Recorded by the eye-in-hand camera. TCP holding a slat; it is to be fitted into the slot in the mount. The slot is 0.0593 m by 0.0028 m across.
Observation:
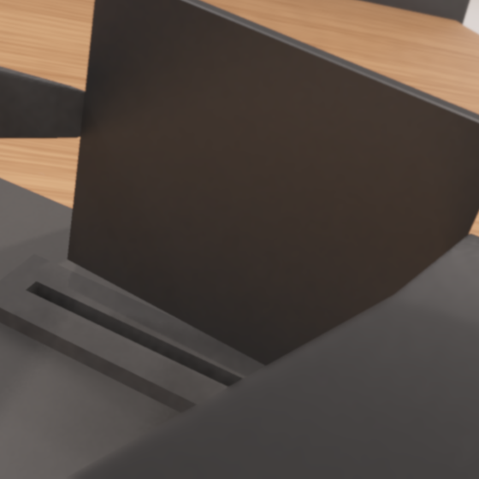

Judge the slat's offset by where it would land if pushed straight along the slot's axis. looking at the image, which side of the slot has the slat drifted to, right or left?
right
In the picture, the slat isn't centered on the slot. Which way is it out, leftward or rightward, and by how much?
Rightward, 8.1 mm
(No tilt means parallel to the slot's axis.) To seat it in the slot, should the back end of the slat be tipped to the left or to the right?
left
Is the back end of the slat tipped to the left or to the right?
right
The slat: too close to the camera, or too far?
Too close
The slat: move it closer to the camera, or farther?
Farther
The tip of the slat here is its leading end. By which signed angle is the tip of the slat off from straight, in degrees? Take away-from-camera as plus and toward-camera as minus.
-3°
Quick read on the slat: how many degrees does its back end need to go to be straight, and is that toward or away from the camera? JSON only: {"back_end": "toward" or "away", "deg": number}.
{"back_end": "toward", "deg": 3}
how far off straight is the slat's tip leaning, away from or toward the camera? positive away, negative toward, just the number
-3°
